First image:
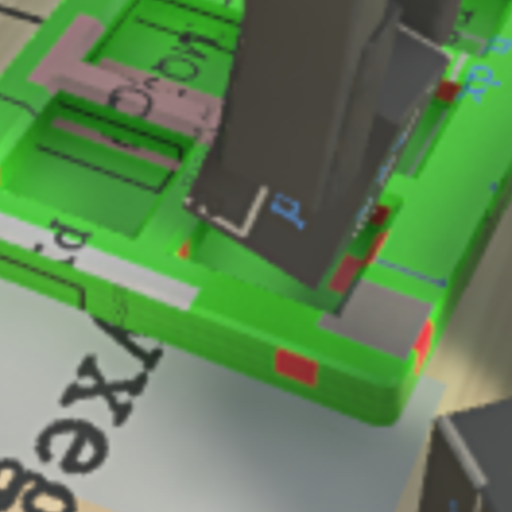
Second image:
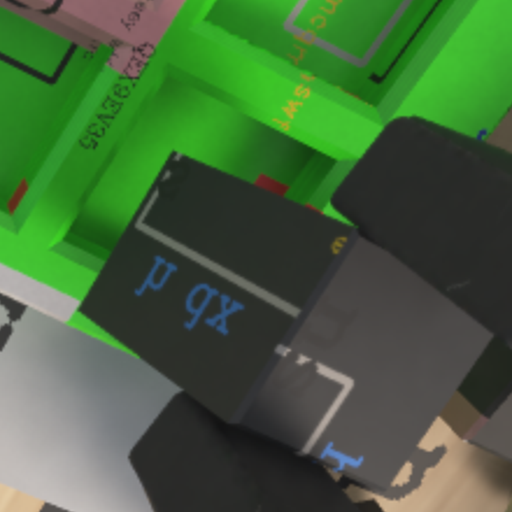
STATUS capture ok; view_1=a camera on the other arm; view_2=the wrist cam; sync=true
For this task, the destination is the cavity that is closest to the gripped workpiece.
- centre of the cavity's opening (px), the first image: [286, 224]
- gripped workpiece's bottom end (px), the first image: [276, 214]
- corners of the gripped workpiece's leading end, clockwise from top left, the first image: [243, 144], [364, 218], [311, 289], [185, 210]
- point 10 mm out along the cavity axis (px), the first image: [292, 172]
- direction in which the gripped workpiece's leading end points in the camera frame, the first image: [-0.30, 0.80, 0.51]
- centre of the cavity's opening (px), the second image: [199, 205]
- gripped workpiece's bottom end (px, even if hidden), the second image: [189, 263]
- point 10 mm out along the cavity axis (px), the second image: [224, 234]
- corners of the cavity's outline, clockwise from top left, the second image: [170, 78], [342, 163], [226, 322], [63, 244]
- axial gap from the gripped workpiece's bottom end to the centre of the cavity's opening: 7 mm
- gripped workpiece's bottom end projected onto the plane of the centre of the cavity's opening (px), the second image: [174, 243]
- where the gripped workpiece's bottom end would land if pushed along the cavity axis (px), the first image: [272, 249]
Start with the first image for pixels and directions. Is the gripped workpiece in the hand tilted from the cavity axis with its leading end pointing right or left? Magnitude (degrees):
16° left
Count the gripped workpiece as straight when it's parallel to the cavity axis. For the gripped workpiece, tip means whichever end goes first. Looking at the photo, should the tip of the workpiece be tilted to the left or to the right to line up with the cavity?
To the right.
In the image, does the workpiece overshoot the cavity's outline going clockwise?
Yes.
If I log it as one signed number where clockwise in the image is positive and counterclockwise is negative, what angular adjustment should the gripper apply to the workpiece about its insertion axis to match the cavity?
-2°
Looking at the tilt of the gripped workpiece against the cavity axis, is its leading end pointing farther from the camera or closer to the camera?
closer
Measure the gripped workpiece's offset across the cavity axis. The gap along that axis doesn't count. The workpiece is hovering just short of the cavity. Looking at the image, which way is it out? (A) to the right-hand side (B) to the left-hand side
B
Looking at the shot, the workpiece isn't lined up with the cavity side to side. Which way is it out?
Left
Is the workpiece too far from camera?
No
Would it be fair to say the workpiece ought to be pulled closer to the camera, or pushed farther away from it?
pushed
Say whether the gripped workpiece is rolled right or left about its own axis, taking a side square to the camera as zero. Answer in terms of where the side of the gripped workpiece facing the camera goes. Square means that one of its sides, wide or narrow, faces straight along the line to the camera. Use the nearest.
left
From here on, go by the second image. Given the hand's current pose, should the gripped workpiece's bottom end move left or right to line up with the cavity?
right
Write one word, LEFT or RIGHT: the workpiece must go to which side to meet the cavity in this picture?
RIGHT
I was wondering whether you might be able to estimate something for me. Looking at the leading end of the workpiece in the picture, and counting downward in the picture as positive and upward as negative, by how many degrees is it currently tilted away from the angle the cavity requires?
+3°
